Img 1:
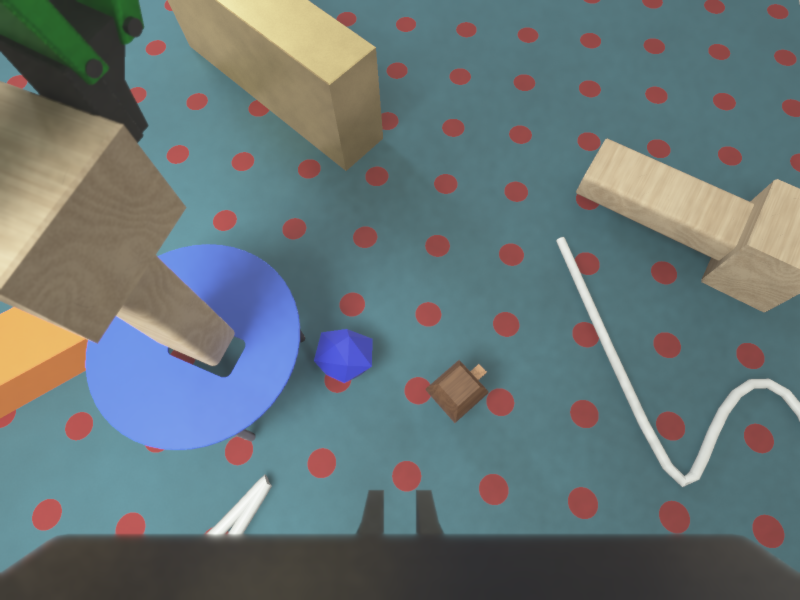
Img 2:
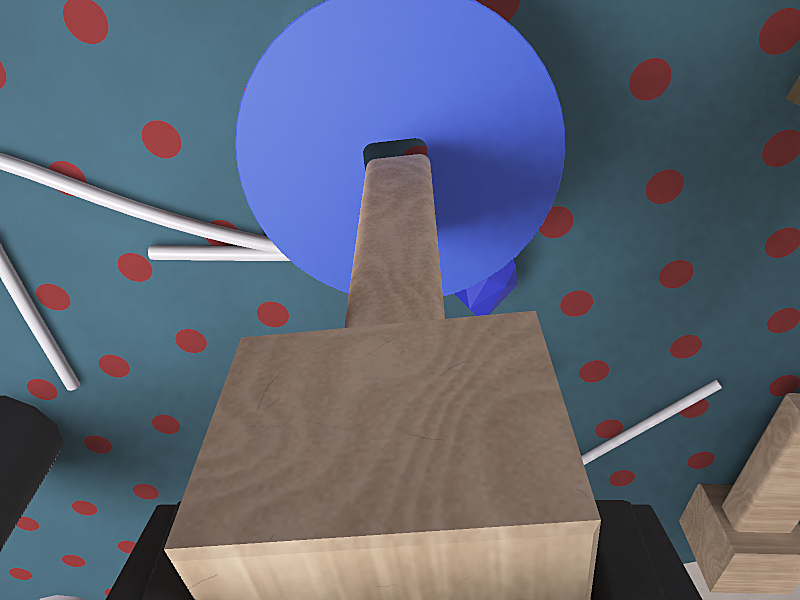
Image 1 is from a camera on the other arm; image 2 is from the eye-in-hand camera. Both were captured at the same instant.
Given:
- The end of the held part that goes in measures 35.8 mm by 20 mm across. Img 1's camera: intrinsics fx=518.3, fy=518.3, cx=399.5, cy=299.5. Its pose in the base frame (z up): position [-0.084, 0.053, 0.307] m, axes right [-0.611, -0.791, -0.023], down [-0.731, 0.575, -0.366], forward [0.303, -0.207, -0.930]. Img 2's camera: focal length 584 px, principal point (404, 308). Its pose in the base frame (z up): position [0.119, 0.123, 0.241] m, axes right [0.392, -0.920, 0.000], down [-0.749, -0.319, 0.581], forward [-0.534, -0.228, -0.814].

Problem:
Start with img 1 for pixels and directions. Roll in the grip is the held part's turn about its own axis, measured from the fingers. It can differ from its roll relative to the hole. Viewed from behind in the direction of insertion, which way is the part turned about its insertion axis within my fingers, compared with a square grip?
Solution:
Anticlockwise
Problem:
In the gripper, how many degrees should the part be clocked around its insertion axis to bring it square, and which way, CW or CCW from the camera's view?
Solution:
7° CW
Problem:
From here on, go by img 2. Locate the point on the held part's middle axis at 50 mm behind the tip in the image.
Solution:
(403, 293)
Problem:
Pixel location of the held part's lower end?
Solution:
(403, 208)
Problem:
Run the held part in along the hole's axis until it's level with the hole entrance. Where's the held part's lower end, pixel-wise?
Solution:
(403, 190)
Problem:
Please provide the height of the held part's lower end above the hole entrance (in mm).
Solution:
14.2 mm
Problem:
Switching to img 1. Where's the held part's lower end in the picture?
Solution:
(195, 336)
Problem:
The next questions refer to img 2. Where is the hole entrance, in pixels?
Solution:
(400, 192)
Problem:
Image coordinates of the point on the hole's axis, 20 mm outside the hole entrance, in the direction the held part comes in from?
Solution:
(399, 219)
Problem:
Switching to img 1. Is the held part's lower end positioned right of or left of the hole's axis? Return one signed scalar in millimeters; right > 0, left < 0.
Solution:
-0.3
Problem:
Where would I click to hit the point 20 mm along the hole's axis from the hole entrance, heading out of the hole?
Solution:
(191, 335)
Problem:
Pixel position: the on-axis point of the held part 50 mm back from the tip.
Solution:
(146, 298)
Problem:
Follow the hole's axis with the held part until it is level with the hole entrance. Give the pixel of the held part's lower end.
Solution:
(206, 344)
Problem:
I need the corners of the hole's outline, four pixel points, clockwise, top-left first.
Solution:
(186, 315), (248, 341), (227, 380), (164, 352)
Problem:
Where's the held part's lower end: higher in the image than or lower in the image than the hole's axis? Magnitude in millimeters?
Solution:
Higher, 1.6 mm
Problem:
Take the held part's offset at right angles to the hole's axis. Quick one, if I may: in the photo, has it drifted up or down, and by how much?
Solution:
Up, 1.6 mm
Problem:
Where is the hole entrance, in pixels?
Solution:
(206, 347)
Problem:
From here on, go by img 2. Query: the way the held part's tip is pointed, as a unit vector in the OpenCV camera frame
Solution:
[0.00, -0.58, 0.81]
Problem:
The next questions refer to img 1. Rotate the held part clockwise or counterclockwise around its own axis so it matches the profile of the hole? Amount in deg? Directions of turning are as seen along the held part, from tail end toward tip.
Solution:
0 degrees
